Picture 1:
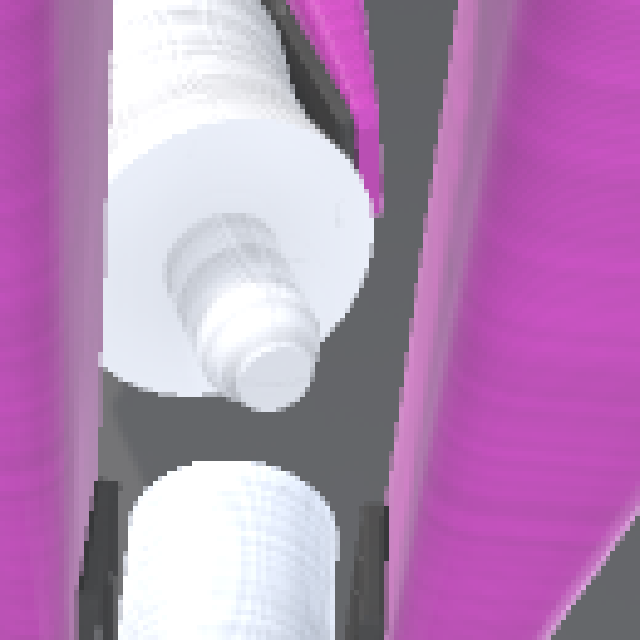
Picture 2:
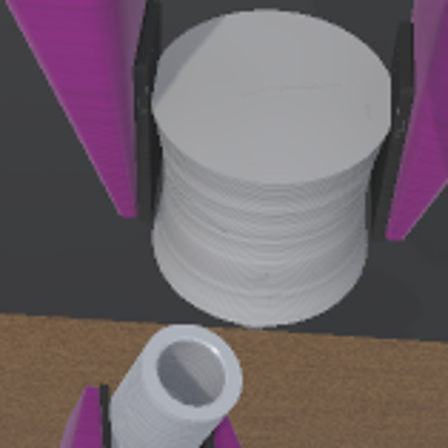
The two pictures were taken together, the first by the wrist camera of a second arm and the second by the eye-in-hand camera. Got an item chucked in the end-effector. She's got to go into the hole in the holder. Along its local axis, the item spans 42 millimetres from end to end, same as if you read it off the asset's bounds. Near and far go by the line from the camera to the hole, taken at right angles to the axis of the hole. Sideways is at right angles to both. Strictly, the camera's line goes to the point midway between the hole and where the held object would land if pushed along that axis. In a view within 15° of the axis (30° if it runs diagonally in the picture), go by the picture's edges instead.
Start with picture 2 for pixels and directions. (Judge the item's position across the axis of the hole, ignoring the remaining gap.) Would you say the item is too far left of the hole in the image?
No
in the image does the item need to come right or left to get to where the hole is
left
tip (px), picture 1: [275, 380]
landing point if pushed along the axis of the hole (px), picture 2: [209, 368]
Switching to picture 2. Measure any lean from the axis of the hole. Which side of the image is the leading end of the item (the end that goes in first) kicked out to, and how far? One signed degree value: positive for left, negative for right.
-19°
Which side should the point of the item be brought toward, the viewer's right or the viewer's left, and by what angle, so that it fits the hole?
The viewer's left, 19°
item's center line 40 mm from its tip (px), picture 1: [152, 117]
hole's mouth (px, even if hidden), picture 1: [232, 534]
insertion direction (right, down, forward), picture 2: [-0.37, 0.55, 0.75]
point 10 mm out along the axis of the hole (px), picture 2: [216, 340]
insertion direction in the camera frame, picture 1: [-0.07, 0.83, -0.56]
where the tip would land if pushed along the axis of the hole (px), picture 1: [266, 545]
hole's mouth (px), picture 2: [192, 371]
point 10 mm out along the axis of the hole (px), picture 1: [239, 440]
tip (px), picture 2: [253, 310]
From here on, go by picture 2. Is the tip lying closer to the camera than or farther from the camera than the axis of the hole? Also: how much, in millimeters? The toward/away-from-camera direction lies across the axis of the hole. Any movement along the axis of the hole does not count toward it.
farther, 2.3 mm
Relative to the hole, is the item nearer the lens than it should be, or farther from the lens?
Farther
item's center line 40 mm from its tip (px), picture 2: [271, 104]
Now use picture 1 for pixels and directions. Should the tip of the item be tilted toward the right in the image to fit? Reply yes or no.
no
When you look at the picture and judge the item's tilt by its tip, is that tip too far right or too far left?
The tip is too far right.
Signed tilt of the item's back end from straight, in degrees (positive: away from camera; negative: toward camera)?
+6°
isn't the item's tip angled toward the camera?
yes
